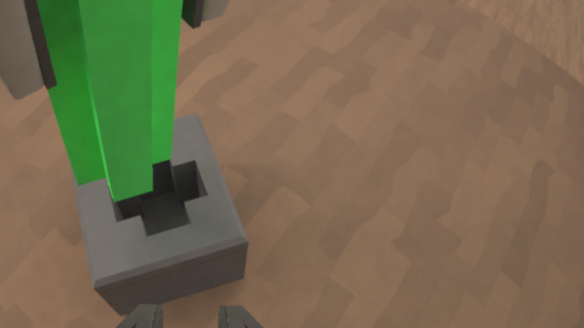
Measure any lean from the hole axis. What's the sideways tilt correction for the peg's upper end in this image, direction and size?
Left, 7.2°
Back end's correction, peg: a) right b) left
b
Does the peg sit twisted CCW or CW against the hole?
It sits twisted 4.0° CCW.
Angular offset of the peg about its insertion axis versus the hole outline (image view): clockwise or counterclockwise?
counterclockwise
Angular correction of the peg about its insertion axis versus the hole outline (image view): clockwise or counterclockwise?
clockwise
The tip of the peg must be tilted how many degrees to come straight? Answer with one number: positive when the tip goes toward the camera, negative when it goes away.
+4.9°
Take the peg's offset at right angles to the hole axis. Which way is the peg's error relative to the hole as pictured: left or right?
Left
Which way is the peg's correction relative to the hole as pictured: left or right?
Right
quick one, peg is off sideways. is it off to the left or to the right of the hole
to the left
